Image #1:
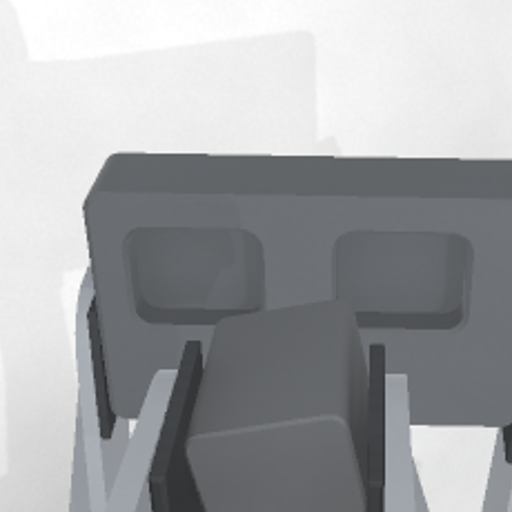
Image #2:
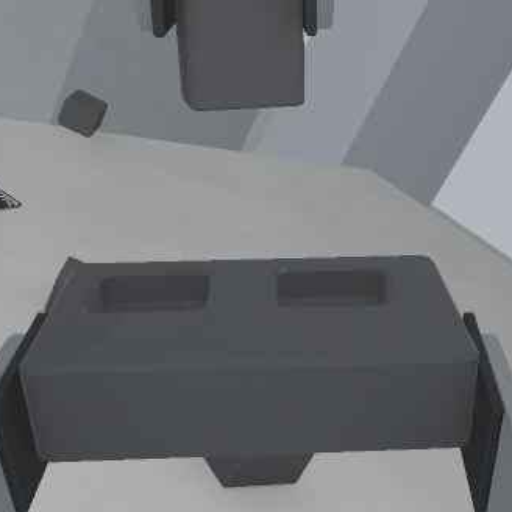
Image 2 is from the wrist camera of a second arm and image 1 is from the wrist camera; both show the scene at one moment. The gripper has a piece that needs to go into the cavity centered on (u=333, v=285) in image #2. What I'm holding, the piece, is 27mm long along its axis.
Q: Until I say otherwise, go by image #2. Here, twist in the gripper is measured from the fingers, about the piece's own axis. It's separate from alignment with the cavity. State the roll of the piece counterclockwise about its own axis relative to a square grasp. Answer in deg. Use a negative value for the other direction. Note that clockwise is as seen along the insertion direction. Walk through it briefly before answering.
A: Across its leading end, its midline runs from (185, 104) to (296, 98)
Square in the fingers, that would run from (185, 102) to (298, 100)
So it's rolled about 12° counterclockwise
Final answer: +12
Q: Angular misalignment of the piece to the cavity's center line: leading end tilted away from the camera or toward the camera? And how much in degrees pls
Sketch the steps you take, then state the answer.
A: If it were straight, the piece would be seen about 79° from end-on
It's seen about 81° from end-on
Its tail end leans 81 - 79 = 2° away from the camera, so its leading end points toward the camera
Final answer: Toward, 2 degrees
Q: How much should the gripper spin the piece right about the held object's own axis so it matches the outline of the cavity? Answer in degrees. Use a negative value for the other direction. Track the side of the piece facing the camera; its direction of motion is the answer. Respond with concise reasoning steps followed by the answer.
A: Across its leading end, its midline runs from (185, 104) to (296, 98)
Matched to the cavity, that would run from (185, 102) to (298, 100)
So it's rolled about 12° right
Final answer: -12
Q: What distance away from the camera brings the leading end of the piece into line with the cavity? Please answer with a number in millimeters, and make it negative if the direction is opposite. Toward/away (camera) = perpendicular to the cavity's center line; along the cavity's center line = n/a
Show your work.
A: Image #2: leading end at (242, 101), cavity at (333, 285)
Image #1: leading end at (293, 356), cavity at (401, 284)
Let g be the gap along the axis, d the offset away from image #2's camera, and s the offset to the right in image #2
s ≈ -14.2 mm
In image #2 it looks 28.6 mm out along the axis: 0.92 g + 0.4 d + 0.02 s = 28.6
In image #1 it looks 8.4 mm out along the axis: 0.47 g - 0.88 d + 0.07 s = 8.4
Solving: g = 29.2 mm, d = 4.9 mm
Final answer: -4.9
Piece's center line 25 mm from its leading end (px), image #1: (278, 472)
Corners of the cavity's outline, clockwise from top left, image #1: (336, 234), (470, 237), (463, 332), (336, 329)
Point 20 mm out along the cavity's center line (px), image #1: (403, 354)
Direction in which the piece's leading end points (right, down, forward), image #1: [0.02, -0.55, 0.83]
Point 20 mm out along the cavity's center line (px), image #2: (333, 168)
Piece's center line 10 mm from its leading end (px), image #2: (238, 31)
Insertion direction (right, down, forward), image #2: [0.01, 0.86, 0.50]
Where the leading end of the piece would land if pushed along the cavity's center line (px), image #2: (250, 275)
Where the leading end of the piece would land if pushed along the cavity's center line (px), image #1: (306, 251)
